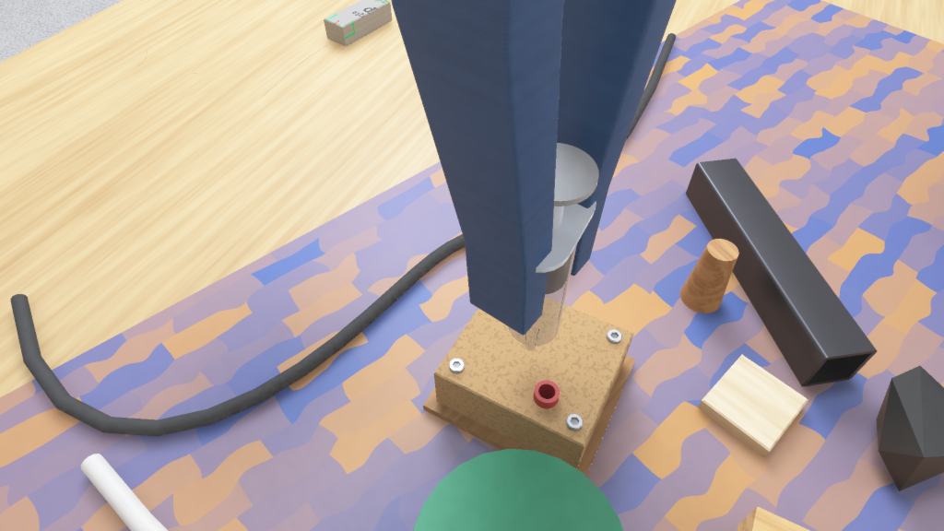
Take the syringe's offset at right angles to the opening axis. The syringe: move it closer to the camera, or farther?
Closer

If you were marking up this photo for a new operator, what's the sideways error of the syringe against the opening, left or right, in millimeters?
Left, 7.3 mm

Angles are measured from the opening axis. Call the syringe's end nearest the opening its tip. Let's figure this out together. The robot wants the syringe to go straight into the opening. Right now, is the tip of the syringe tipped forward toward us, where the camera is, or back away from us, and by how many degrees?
Back away from us, 3 degrees.

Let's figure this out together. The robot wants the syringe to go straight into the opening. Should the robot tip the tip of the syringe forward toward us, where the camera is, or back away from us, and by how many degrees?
Forward toward us, 3 degrees.
